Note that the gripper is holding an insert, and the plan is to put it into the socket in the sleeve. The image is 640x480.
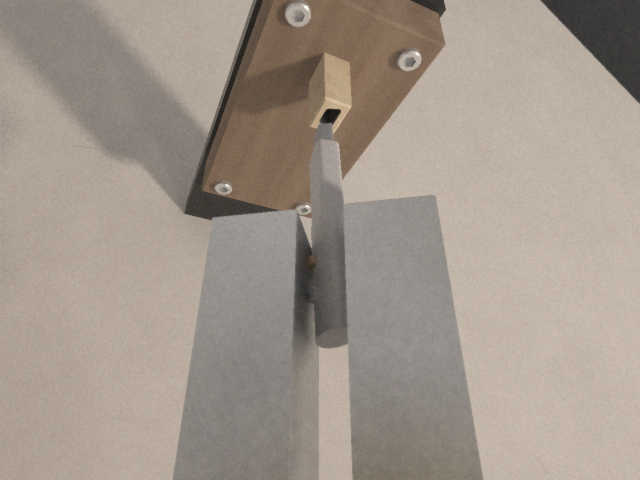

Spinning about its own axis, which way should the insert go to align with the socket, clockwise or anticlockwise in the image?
It should go clockwise.

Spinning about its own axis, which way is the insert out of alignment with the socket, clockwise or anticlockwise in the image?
It's out anticlockwise.

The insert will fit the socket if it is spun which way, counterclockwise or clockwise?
clockwise

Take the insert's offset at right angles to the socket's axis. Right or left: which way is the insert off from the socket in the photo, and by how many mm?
Left, 1.4 mm

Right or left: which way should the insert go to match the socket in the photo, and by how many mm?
Right, 1.4 mm

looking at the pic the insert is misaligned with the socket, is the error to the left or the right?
to the left

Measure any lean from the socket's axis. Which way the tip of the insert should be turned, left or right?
It should be turned to the right.

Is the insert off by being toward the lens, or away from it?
Toward the lens, 7.1 mm.

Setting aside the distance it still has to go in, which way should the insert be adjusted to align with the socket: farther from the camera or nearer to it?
Farther
